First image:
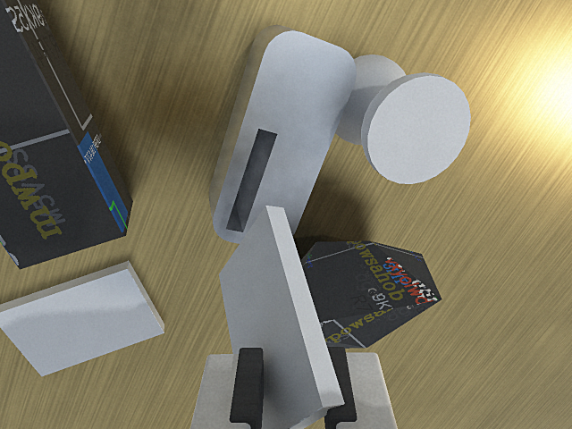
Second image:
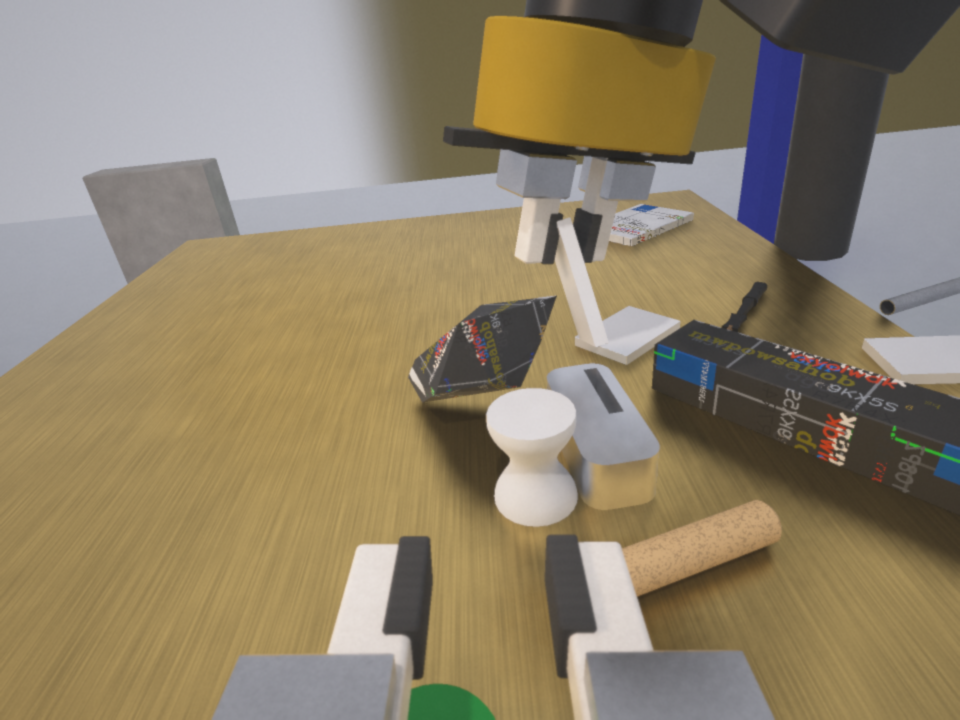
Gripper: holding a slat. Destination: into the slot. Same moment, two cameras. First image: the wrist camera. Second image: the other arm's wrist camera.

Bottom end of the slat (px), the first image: (248, 243)
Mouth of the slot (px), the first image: (250, 183)
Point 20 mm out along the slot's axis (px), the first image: (259, 208)
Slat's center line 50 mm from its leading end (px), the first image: (285, 397)
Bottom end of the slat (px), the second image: (593, 340)
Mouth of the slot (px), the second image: (602, 389)
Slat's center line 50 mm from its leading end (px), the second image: (562, 241)
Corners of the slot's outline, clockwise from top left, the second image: (583, 369), (596, 367), (624, 411), (609, 413)
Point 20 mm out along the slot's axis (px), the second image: (603, 353)
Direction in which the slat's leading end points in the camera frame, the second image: [0.32, 0.94, 0.13]
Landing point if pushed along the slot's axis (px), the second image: (592, 375)
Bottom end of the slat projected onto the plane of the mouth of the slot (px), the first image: (241, 215)

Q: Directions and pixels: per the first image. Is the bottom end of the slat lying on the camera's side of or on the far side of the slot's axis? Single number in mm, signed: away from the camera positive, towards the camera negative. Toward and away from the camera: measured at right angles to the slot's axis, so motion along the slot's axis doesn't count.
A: 12

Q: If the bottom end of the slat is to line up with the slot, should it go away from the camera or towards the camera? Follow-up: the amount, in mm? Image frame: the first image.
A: Towards, 12 mm

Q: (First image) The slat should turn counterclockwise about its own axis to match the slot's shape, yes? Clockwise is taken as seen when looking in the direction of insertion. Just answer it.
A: Yes

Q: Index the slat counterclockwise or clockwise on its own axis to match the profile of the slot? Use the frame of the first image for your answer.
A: Counterclockwise

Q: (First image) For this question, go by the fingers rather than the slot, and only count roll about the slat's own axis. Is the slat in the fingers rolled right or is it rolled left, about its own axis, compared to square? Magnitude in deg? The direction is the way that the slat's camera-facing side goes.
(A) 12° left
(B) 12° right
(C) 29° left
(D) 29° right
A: D

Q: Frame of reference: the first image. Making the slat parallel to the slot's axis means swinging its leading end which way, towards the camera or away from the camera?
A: Away

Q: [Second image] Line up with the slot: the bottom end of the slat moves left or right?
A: Right
